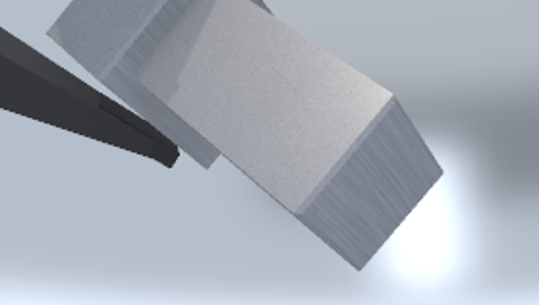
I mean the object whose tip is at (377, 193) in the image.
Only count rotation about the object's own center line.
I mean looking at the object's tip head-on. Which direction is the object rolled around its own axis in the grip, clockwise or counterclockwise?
clockwise

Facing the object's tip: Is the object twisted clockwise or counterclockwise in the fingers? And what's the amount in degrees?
13° clockwise

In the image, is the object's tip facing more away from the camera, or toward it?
toward
